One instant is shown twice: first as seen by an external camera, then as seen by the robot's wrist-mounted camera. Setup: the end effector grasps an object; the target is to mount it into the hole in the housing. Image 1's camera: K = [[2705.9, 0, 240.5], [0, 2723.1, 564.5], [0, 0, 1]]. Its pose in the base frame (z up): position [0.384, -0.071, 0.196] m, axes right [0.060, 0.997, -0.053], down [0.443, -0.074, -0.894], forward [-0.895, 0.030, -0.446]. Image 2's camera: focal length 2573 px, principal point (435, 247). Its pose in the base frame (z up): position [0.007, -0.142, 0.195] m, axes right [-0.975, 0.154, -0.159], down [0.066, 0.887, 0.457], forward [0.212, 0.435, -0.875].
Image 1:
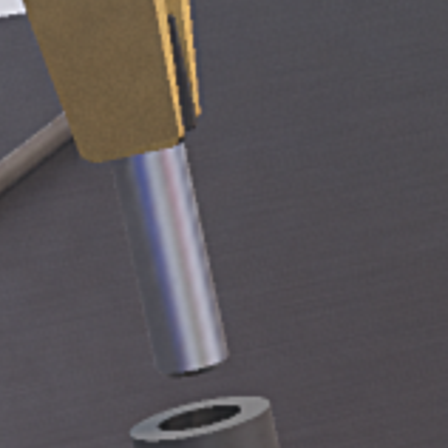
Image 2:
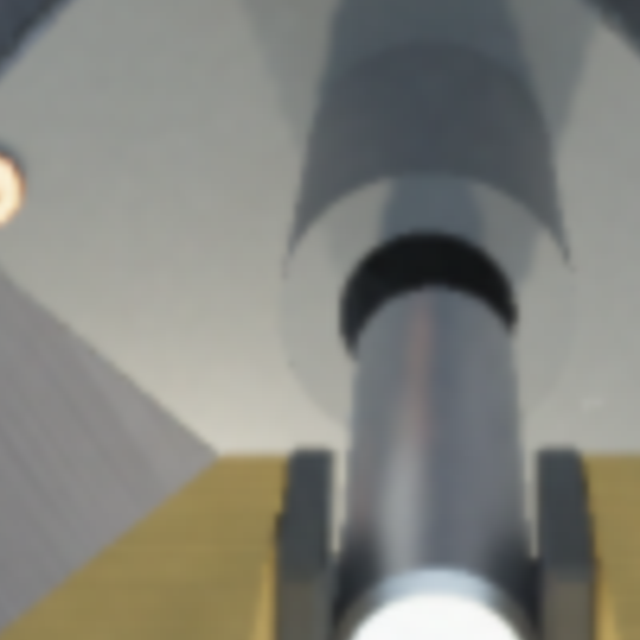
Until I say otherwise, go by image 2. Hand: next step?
It's lined up and straight, so slide it straight in.
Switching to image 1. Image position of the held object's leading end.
(193, 369)
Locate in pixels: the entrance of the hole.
(199, 417)
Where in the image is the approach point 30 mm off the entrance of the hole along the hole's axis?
(152, 202)
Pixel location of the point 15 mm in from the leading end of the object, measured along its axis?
(170, 261)
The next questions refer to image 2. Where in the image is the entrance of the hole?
(427, 315)
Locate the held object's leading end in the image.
(435, 358)
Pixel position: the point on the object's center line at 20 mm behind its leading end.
(435, 482)
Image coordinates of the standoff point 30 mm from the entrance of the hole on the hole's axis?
(426, 494)
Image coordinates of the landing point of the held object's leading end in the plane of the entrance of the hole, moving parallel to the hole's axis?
(435, 324)
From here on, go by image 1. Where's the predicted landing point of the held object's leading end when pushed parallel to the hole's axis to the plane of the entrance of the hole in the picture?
(204, 416)
